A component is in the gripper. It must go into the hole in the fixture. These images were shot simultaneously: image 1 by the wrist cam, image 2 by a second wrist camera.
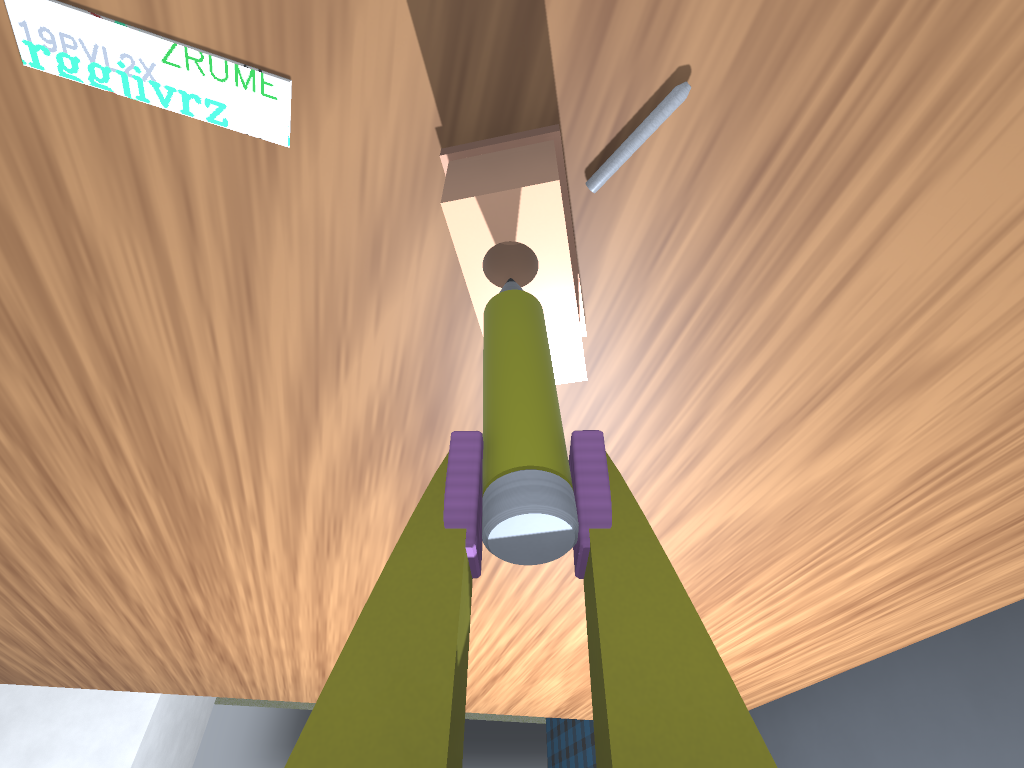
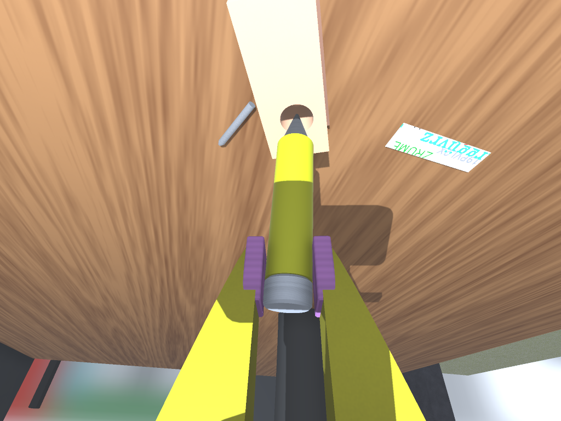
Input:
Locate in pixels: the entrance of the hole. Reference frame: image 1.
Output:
[510, 266]

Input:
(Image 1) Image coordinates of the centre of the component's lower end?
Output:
[510, 280]

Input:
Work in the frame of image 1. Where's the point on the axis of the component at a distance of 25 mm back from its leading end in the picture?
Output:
[514, 322]

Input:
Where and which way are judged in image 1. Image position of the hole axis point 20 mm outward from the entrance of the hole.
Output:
[510, 305]

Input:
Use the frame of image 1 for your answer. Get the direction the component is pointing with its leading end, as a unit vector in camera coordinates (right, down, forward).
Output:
[-0.04, -0.62, 0.78]

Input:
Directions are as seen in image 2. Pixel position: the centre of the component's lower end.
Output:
[297, 115]

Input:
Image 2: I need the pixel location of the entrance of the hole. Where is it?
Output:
[296, 119]

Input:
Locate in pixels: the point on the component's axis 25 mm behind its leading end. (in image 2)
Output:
[295, 151]

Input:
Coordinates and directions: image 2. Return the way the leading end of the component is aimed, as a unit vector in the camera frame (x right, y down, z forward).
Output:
[0.06, -0.86, 0.51]

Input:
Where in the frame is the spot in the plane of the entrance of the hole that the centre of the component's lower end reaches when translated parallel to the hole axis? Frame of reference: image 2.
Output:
[296, 112]

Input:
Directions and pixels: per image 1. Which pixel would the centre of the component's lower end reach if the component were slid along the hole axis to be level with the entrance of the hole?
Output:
[510, 276]

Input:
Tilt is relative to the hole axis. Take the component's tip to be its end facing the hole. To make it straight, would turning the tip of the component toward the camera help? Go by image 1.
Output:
Yes

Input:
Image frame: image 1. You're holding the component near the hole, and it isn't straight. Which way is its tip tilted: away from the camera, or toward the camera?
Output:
away

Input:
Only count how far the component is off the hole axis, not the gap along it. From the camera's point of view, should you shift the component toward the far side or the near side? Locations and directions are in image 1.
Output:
The near side

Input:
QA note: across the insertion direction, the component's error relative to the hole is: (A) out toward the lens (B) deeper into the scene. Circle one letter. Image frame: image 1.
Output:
B

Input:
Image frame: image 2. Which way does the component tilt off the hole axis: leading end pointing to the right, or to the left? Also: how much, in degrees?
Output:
2.6° right

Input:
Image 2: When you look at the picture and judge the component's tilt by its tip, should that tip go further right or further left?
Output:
The tip should go further left.

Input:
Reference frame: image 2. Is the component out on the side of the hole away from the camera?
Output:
No

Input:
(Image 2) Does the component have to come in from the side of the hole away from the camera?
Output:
No
